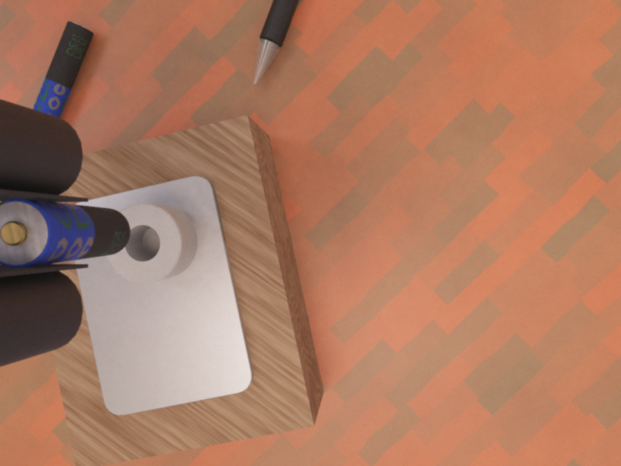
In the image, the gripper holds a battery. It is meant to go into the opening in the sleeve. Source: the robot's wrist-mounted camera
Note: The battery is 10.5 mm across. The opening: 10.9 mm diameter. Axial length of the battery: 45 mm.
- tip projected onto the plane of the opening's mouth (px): (172, 231)
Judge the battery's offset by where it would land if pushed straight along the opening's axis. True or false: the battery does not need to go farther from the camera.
False
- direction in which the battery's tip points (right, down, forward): [-0.03, -0.01, 1.00]
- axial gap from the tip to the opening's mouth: 4.4 cm
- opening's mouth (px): (142, 243)
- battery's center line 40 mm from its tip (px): (27, 233)
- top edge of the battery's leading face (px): (106, 209)
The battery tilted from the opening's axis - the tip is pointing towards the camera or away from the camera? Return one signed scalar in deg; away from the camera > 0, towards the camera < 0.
7
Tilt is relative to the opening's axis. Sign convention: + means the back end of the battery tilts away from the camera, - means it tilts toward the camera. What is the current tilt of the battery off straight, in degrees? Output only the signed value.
-7
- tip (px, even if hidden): (107, 231)
